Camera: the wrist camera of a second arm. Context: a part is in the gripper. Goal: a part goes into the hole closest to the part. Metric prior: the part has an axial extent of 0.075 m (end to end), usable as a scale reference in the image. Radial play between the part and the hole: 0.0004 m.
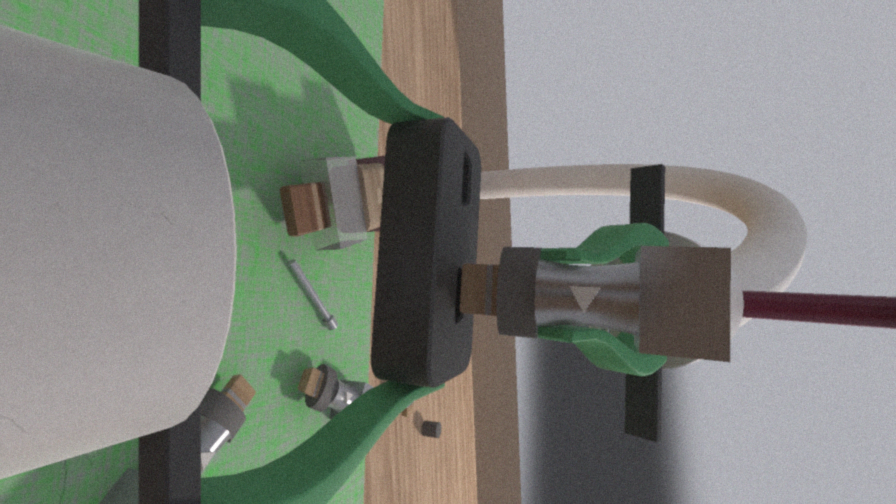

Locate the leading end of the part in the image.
[464, 288]
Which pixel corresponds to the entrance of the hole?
[460, 295]
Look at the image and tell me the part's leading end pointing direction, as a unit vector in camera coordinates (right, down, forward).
[-0.93, -0.03, 0.36]
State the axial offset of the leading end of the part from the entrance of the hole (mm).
1.2 mm
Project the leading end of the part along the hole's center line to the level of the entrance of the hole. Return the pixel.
[460, 287]
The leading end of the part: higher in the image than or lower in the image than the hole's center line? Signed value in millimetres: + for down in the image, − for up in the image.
-2.7
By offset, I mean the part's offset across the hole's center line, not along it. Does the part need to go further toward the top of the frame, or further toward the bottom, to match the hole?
Further toward the bottom
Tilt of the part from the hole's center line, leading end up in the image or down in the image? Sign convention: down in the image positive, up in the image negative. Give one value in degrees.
0.0
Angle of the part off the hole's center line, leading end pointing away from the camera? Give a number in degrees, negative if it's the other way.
0.0
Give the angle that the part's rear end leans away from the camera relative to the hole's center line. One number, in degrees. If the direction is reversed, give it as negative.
0.0
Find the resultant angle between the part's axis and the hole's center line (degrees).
0.0 deg
